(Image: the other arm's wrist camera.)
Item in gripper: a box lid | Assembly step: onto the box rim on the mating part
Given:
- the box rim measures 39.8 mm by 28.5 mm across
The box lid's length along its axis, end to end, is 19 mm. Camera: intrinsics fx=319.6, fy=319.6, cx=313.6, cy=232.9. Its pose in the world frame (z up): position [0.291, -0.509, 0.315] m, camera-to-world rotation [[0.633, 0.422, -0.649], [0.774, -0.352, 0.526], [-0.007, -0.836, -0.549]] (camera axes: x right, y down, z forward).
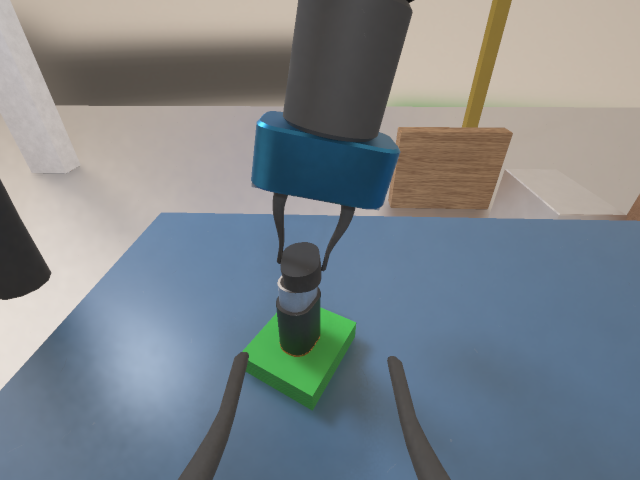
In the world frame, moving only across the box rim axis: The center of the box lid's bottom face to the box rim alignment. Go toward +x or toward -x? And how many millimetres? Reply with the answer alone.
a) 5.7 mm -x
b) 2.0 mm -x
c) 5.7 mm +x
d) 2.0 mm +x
a
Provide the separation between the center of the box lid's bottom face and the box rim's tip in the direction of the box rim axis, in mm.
6.8 mm
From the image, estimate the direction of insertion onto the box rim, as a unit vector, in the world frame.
[0.00, 0.00, -1.00]
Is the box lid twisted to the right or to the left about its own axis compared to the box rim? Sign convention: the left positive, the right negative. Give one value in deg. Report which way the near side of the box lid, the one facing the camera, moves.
-28
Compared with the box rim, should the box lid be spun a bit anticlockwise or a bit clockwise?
clockwise
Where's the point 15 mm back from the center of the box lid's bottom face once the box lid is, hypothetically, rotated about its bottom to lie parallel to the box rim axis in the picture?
(302,260)
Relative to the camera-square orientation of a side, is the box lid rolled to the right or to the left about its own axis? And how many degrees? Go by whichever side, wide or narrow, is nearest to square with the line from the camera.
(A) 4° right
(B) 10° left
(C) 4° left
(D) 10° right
B
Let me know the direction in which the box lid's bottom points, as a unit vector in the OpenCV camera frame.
[0.11, 0.80, 0.59]
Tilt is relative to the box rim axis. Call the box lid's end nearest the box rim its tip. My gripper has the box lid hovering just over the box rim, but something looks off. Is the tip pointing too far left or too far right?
Too far right.
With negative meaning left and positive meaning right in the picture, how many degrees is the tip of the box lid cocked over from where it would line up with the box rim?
6°
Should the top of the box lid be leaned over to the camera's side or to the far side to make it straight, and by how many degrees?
To the far side, 3 degrees.
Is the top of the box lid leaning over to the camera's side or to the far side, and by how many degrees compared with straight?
To the camera's side, 3 degrees.
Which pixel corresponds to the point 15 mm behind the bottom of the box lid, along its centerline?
(300,261)
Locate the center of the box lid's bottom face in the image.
(303,274)
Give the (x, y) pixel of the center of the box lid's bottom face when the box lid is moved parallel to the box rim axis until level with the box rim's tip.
(303,280)
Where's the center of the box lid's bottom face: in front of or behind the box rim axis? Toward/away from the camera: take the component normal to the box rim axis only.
In front
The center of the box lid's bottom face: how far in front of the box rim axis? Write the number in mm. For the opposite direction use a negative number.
3.6
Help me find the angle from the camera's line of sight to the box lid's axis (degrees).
47°
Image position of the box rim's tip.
(297,277)
